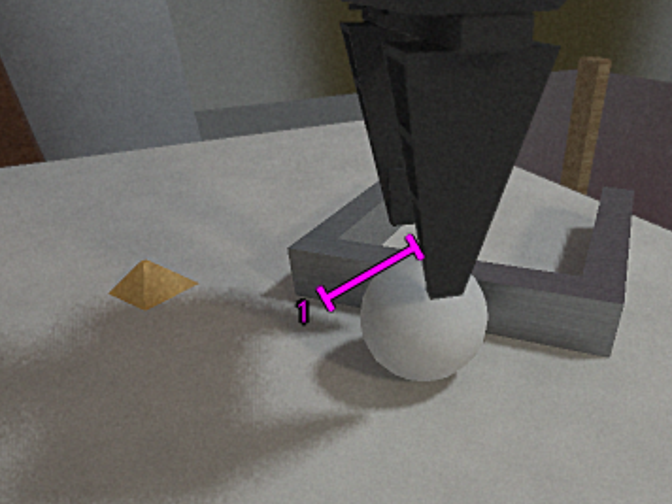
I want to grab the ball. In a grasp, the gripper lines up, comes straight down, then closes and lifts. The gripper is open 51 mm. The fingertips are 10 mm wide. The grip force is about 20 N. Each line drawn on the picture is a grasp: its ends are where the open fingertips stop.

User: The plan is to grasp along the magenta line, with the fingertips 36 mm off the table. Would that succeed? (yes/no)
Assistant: no
